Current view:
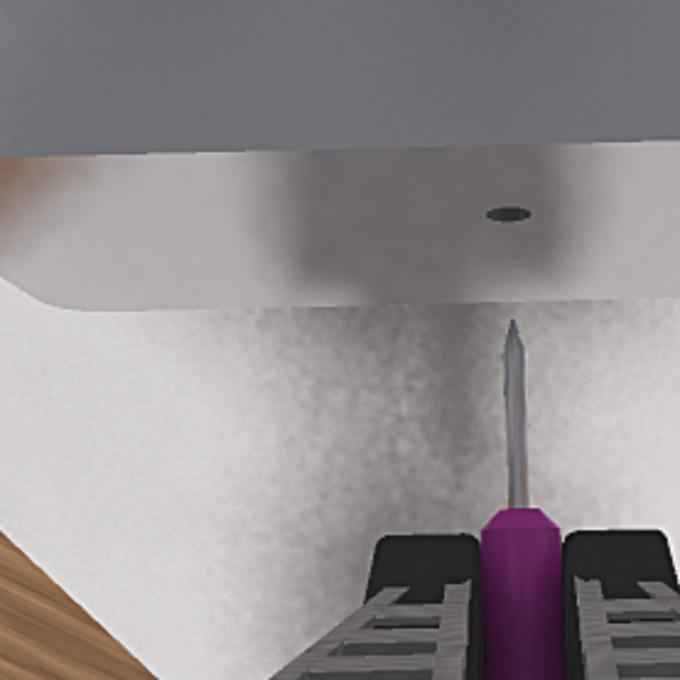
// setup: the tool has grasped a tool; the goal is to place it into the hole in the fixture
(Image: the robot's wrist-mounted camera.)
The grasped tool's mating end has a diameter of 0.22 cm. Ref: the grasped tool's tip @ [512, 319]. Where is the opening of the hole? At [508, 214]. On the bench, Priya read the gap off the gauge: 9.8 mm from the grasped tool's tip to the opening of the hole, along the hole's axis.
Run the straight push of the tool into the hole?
Not yet. Move the tool 1.0 mm further from the camera. Then push it straight in.

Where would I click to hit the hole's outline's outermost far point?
[508, 221]

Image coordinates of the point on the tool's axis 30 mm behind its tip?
[524, 647]

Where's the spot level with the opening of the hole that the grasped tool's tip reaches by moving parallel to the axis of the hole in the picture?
[509, 211]
